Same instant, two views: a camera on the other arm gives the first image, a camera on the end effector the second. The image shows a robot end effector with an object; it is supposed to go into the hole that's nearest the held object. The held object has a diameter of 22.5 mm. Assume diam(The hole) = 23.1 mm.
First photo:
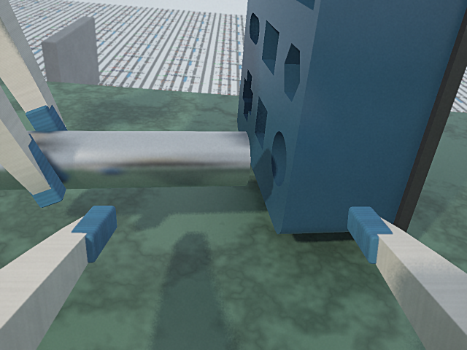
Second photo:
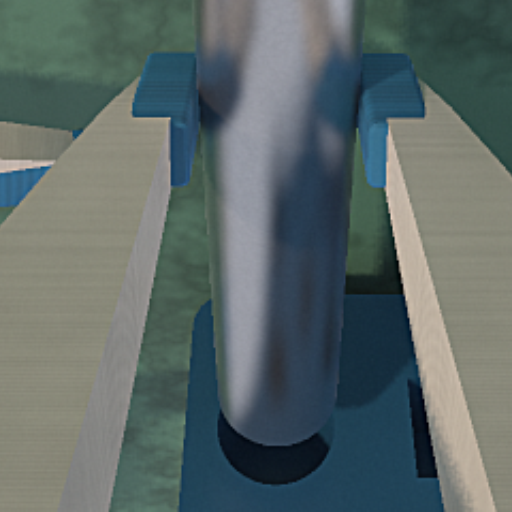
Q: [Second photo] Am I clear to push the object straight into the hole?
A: Yes. It's lined up and straight, so guide it straight in.

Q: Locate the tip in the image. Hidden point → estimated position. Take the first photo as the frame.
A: (244, 158)

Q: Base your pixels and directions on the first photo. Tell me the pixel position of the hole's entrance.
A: (278, 158)

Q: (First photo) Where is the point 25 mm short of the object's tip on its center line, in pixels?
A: (184, 159)

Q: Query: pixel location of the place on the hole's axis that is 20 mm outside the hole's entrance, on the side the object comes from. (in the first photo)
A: (231, 159)

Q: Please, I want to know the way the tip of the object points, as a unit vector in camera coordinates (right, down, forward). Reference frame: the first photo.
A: [0.99, -0.01, 0.16]

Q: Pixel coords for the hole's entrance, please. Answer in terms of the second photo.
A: (275, 425)

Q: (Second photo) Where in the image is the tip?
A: (277, 387)

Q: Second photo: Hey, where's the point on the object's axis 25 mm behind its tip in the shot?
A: (277, 310)

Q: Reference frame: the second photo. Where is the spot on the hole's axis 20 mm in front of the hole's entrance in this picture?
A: (275, 371)

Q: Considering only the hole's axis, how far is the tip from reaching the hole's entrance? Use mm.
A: 14.3 mm

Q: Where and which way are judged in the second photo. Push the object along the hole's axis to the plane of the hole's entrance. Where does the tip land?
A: (277, 425)

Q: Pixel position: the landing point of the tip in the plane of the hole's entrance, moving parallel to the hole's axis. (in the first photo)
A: (278, 158)
